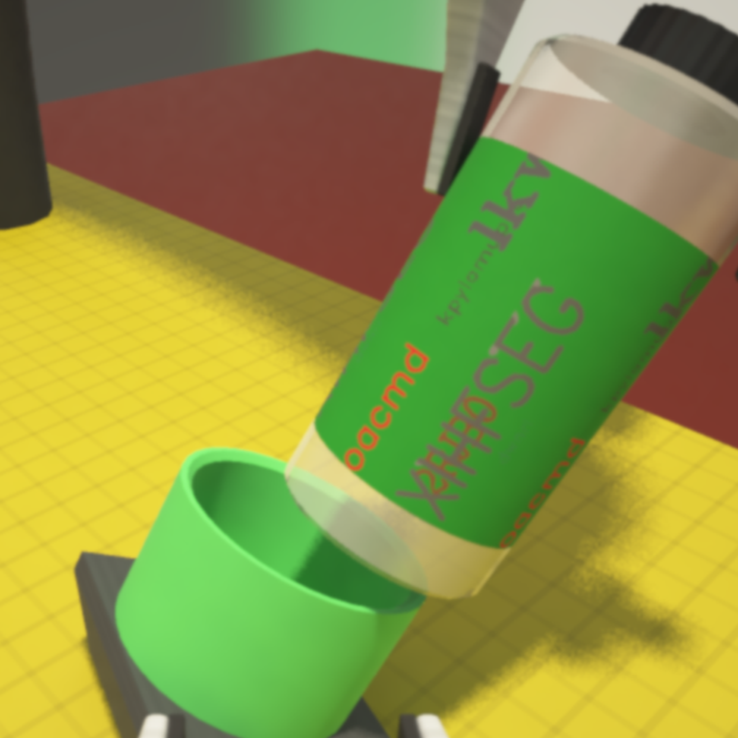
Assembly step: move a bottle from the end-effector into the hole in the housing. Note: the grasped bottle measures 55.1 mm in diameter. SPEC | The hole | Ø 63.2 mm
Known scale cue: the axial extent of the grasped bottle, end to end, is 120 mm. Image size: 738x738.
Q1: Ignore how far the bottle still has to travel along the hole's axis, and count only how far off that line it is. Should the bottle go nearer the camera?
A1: No

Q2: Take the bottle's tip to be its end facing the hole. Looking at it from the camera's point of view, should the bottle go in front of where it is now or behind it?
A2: behind

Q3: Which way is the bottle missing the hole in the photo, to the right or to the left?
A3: It's missing it to the right.

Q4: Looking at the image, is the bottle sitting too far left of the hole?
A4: No

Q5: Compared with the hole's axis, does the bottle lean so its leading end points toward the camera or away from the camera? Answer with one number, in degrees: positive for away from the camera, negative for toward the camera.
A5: -1
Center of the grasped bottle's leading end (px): (379, 529)
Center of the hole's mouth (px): (306, 522)
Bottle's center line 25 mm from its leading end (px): (434, 445)
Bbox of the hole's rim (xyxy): [194, 454, 415, 603]
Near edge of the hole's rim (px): (274, 566)
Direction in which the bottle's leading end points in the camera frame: [-0.46, 0.81, 0.37]
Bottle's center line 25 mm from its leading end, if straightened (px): (431, 444)
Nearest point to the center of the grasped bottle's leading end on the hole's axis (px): (325, 490)
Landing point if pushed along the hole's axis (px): (359, 561)
